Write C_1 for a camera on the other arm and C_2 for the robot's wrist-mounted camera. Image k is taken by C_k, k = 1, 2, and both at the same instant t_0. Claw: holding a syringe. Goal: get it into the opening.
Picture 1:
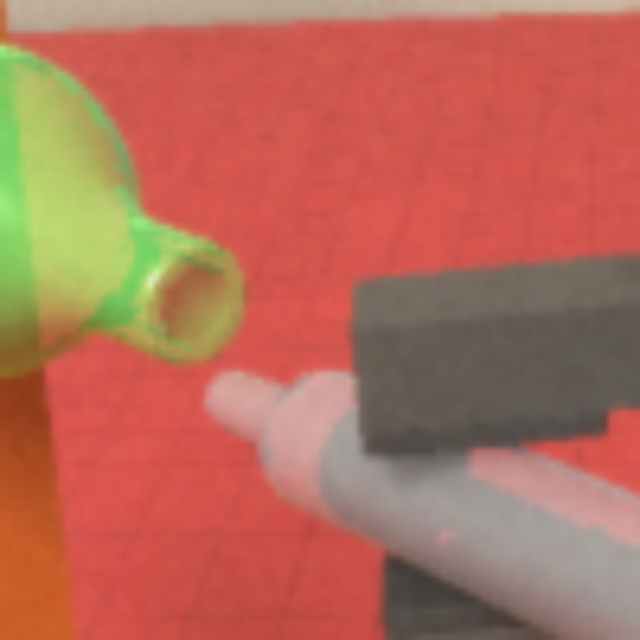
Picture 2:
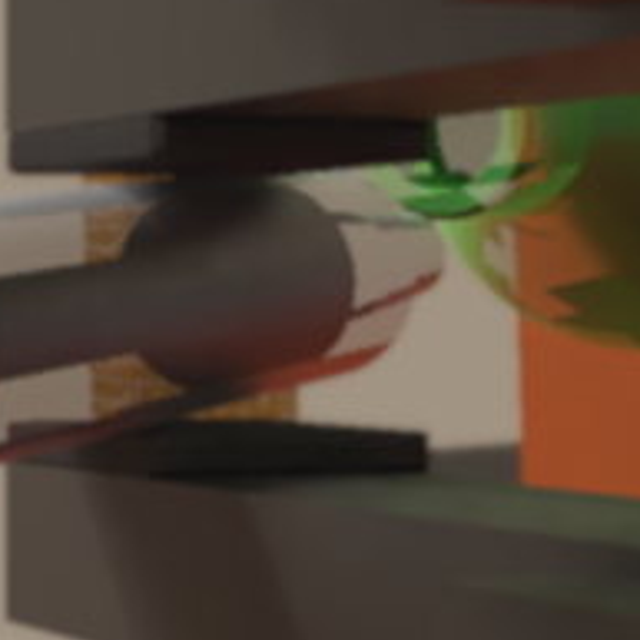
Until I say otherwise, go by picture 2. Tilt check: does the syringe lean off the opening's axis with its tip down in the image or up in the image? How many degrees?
0°
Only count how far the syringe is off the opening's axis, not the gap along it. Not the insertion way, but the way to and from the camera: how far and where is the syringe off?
1.1 mm too far from the camera
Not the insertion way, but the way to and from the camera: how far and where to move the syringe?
1.1 mm closer to the camera
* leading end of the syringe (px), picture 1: (228, 397)
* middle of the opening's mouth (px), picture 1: (196, 305)
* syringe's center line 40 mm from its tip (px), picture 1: (565, 551)
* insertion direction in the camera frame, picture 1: [-0.58, -0.26, 0.77]
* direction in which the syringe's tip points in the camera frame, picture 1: [-0.58, -0.26, 0.77]
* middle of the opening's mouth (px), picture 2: (439, 126)
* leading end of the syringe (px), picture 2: (406, 254)
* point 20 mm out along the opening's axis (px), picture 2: (287, 139)
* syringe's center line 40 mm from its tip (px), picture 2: (46, 320)
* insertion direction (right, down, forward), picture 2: [0.54, -0.08, 0.84]
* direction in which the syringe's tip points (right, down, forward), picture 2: [0.54, -0.08, 0.84]
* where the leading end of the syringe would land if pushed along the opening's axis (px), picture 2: (436, 249)
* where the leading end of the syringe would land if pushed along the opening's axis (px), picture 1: (198, 383)
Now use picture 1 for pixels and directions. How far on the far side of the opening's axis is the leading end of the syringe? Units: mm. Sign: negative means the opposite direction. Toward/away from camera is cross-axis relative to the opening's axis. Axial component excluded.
+3.4
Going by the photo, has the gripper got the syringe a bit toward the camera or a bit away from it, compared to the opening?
A bit away from the camera, 3.4 mm.
